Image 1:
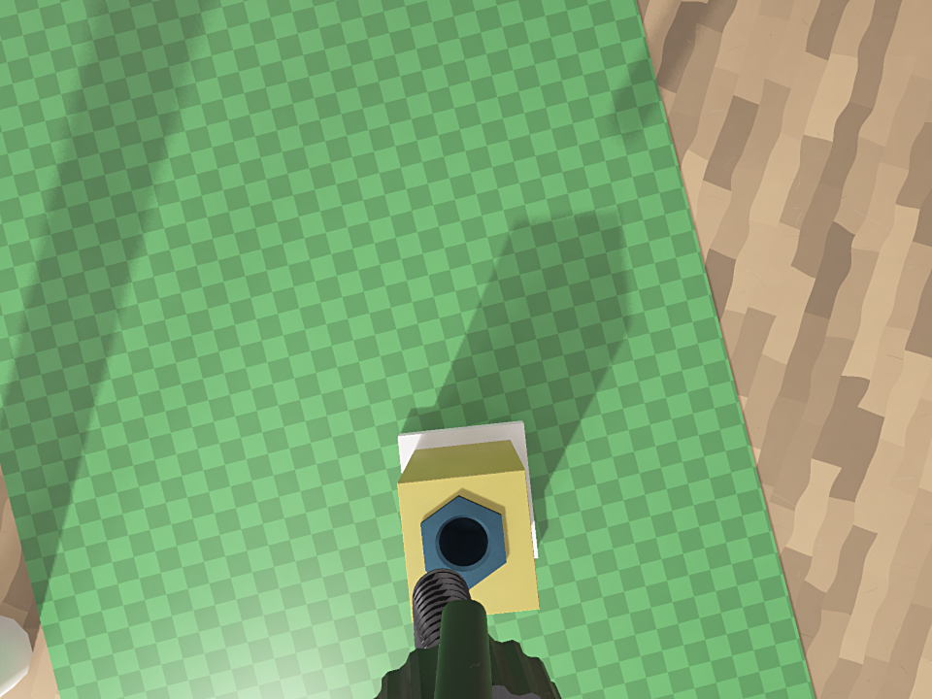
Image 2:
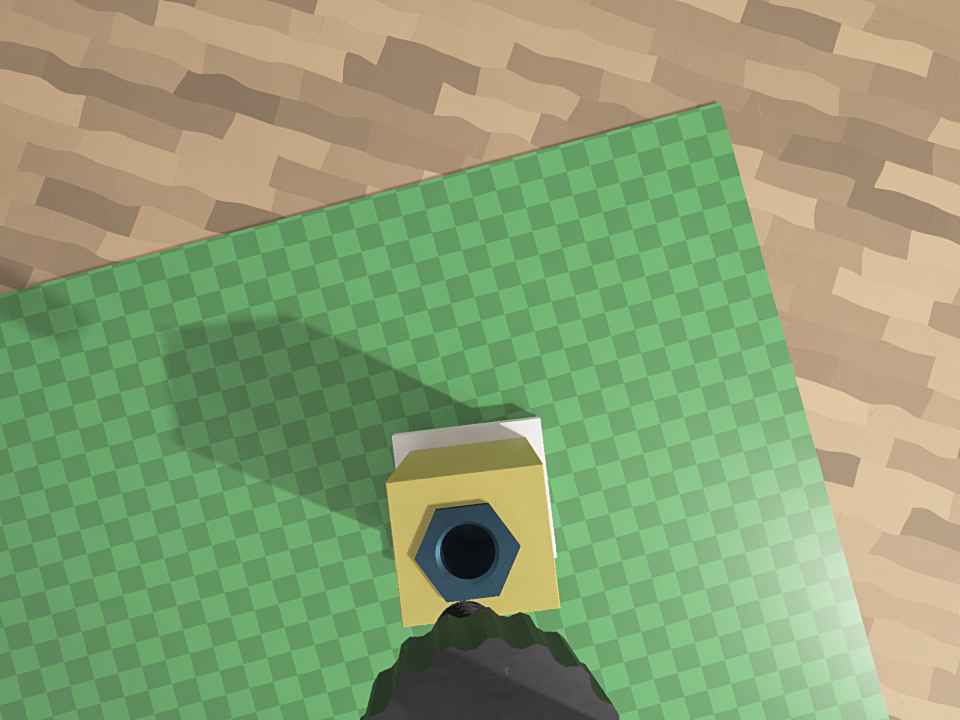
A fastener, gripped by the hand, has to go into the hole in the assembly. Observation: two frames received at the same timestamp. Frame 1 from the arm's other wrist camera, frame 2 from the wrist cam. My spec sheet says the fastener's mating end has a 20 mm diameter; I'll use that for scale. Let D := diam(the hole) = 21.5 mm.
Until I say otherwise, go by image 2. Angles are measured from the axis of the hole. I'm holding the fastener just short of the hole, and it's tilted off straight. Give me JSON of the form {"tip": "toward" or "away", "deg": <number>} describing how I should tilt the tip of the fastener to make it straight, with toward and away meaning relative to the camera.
{"tip": "toward", "deg": 10}
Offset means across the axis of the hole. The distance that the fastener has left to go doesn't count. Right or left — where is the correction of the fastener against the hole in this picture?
Left
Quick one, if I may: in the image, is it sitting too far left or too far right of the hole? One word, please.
right
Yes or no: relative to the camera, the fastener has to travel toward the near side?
Yes
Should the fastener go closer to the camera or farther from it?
Closer
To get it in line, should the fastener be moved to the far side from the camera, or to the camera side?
To the camera side, 8 mm.
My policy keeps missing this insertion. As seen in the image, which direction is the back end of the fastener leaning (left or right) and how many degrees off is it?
Right, 5 degrees
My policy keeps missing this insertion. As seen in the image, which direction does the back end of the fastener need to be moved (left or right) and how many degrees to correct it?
Left, 5 degrees
